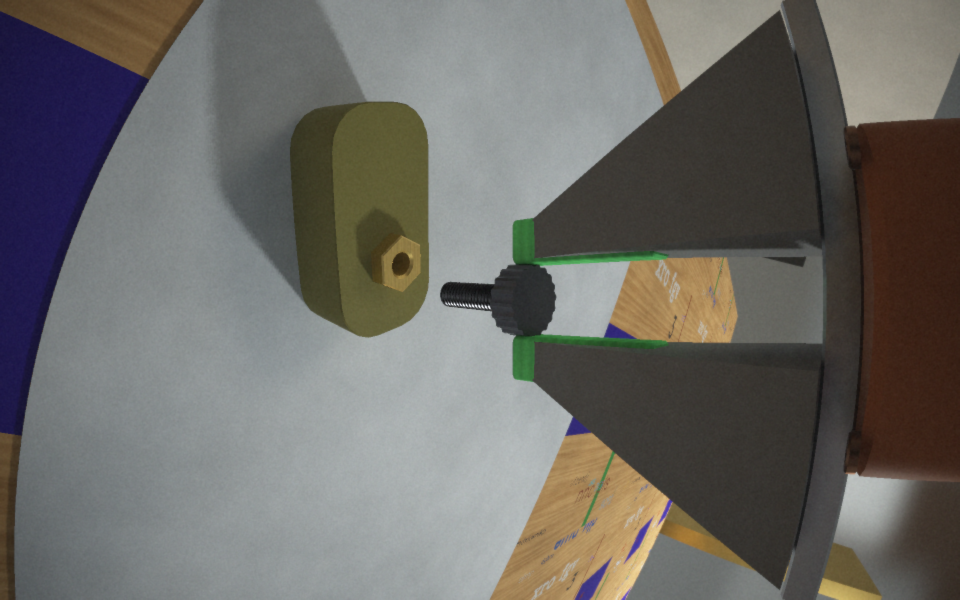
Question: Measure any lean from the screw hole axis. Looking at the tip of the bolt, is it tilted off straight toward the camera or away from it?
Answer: Away

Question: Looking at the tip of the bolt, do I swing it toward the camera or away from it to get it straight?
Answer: Toward

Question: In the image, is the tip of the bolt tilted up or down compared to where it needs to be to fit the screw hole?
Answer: down

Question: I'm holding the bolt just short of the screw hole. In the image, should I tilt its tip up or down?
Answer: Up

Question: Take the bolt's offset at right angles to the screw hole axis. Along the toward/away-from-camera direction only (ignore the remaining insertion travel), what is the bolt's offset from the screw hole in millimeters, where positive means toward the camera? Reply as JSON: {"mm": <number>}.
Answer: {"mm": 2.5}

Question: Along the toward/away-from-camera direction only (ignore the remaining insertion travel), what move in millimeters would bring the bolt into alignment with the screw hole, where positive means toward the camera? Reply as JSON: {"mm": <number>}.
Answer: {"mm": -2.5}

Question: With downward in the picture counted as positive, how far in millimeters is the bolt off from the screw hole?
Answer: +3.6 mm

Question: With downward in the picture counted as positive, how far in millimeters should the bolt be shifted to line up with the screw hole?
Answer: -3.6 mm

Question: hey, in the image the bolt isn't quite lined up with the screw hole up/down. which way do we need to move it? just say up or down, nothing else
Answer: up
